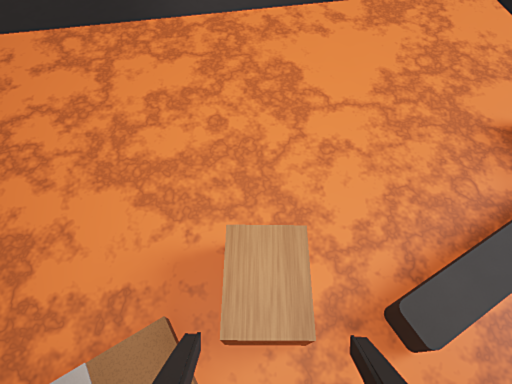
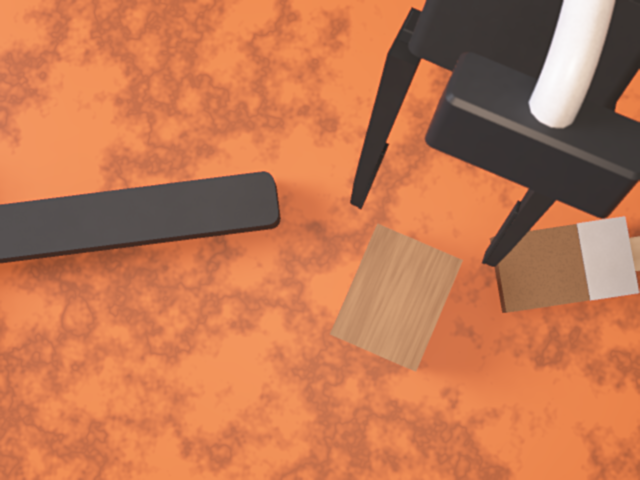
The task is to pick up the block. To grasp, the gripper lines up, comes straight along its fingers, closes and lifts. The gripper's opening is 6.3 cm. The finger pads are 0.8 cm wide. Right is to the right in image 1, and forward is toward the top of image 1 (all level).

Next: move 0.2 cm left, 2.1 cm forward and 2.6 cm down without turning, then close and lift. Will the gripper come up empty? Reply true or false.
false
